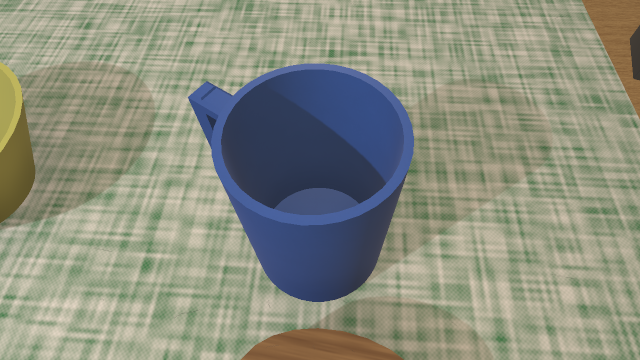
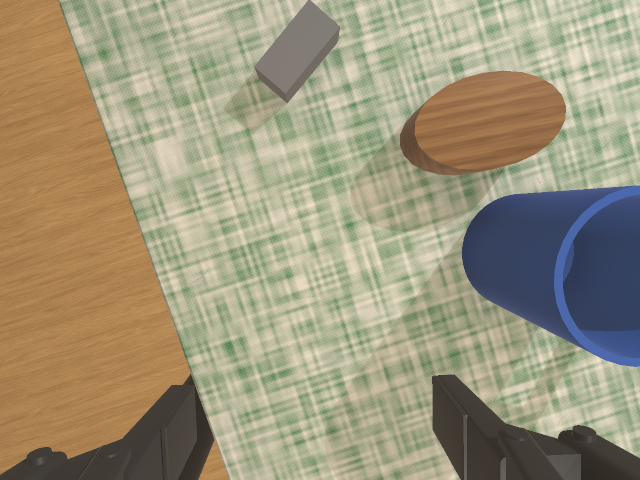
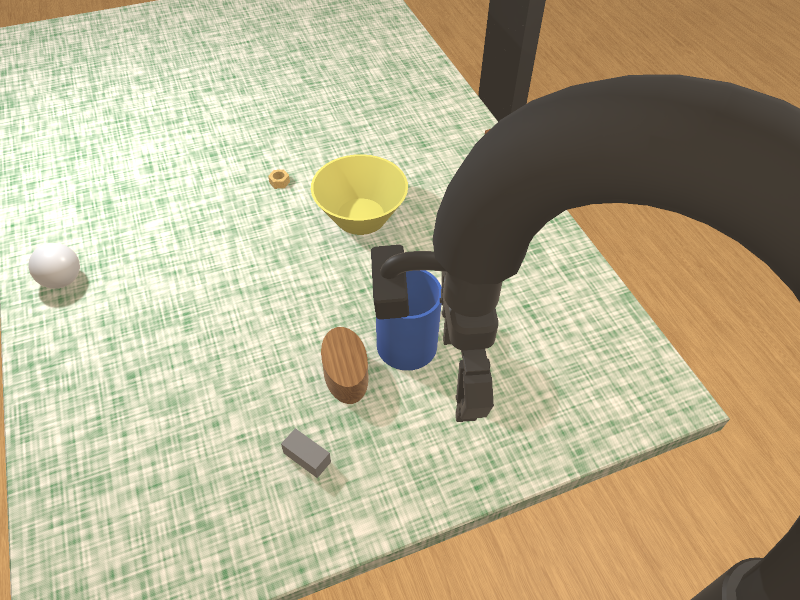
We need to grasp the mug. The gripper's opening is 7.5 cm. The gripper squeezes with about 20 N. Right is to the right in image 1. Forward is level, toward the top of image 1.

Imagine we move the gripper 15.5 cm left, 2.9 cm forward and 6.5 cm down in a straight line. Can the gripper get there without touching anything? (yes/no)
no
